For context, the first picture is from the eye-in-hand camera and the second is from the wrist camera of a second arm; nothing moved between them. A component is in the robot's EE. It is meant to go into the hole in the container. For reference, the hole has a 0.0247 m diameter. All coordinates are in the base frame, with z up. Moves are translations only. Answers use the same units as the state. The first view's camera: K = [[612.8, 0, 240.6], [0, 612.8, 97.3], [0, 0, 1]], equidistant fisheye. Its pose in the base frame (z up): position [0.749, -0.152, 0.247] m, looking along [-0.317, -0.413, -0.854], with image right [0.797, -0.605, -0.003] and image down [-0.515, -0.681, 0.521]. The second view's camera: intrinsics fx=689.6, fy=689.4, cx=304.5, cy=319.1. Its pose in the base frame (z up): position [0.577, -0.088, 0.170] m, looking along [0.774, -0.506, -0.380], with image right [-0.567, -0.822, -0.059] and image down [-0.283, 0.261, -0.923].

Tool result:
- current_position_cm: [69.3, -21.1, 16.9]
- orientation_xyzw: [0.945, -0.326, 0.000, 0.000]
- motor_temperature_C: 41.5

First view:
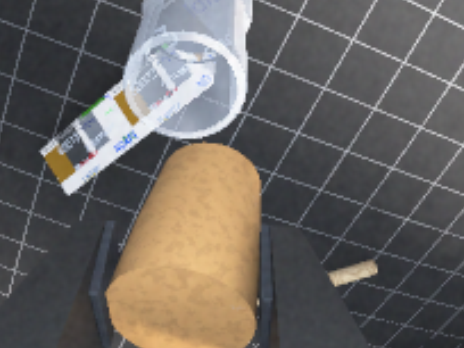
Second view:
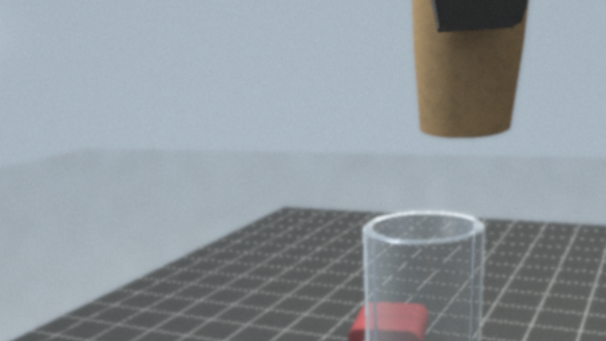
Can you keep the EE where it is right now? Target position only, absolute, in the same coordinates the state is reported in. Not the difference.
[69.3, -21.1, 16.9]
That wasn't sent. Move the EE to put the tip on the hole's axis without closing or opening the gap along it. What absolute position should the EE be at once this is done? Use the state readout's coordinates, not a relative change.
[69.4, -19.9, 16.9]
